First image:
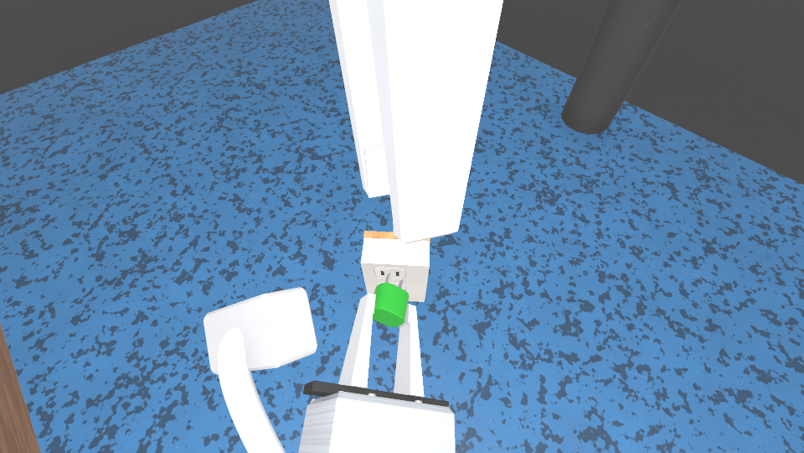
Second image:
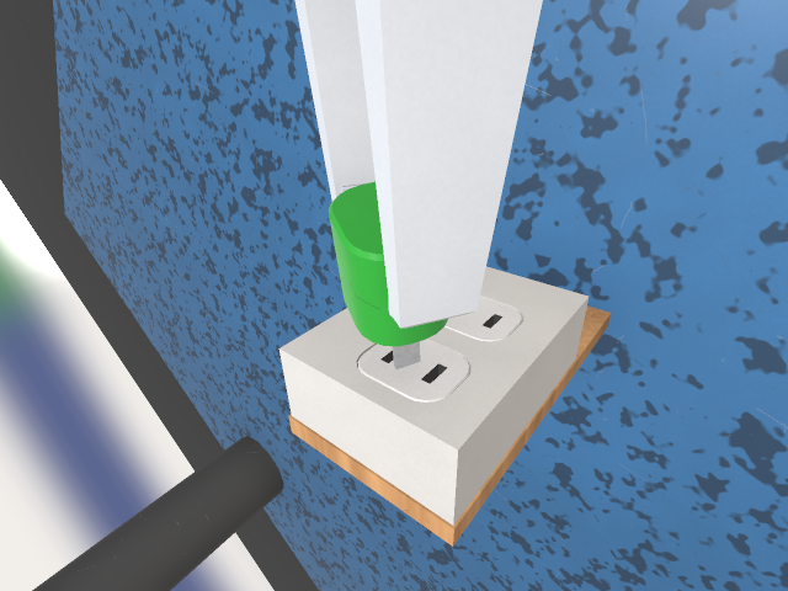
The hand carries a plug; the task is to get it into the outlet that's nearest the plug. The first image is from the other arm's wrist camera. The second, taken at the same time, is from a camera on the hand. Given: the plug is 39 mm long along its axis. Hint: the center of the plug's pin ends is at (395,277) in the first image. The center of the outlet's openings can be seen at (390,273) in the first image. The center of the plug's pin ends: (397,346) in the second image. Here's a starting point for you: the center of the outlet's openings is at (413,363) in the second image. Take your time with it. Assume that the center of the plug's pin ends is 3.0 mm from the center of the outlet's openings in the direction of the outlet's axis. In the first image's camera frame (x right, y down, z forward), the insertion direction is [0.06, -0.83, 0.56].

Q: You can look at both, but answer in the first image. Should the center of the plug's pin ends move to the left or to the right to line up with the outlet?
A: left
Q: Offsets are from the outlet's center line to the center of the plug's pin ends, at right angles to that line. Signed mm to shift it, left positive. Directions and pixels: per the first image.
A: 5.0 mm
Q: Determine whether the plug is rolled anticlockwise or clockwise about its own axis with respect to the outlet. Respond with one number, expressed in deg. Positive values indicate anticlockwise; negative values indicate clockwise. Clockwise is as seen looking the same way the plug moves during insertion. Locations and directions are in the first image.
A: -31
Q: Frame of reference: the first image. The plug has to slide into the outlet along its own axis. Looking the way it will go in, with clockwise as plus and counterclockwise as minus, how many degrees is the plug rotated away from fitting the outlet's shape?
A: +31°
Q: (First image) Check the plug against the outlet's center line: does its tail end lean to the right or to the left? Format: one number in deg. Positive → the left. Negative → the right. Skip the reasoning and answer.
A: +7
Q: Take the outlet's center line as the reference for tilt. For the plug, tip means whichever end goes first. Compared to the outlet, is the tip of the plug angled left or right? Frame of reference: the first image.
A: Right.
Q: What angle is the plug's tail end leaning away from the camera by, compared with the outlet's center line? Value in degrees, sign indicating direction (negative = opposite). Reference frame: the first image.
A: -11
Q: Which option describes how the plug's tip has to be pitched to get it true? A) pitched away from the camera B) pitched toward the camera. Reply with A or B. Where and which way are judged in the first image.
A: B
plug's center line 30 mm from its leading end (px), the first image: (388,307)
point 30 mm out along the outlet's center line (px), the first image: (387,307)
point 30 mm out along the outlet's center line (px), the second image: (413,253)
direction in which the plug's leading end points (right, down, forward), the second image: [0.06, 0.74, 0.67]
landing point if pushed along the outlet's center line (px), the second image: (398,355)
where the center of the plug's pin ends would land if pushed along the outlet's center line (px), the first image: (396,273)
